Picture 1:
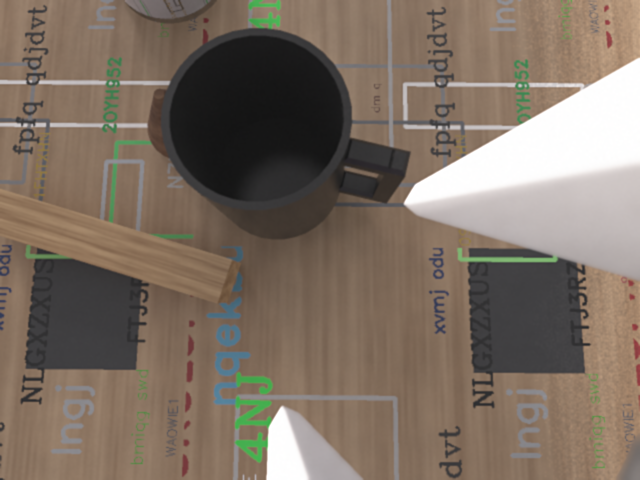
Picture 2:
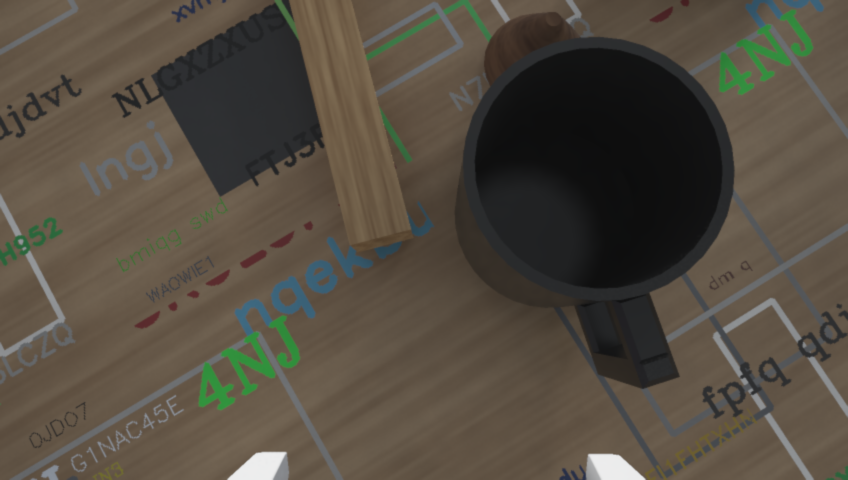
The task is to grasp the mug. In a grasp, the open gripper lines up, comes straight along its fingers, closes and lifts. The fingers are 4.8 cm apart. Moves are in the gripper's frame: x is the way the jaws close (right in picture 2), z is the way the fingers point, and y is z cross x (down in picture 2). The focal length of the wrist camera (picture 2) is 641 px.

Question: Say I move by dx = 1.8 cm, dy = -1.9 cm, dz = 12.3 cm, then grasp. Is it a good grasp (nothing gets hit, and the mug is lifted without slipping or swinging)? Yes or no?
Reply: Yes

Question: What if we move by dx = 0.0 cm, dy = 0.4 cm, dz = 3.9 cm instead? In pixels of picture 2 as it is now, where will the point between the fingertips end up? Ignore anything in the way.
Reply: (436, 351)

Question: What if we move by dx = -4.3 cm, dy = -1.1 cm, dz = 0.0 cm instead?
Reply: (158, 407)
